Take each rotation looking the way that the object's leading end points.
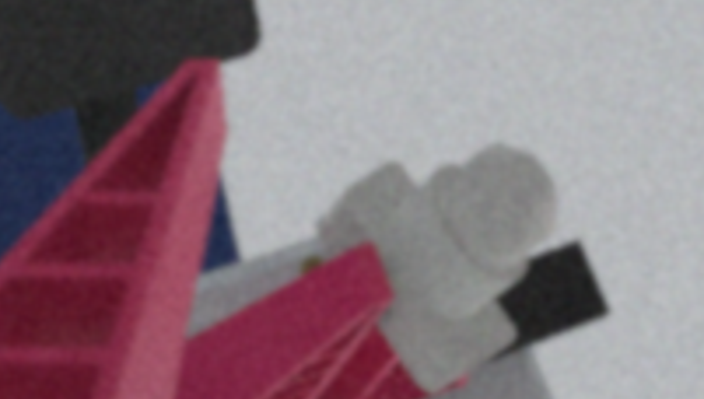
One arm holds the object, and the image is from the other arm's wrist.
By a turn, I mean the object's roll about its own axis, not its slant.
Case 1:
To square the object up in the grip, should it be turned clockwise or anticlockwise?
Anticlockwise
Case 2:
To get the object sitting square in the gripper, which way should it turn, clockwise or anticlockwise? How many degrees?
13 degrees anticlockwise
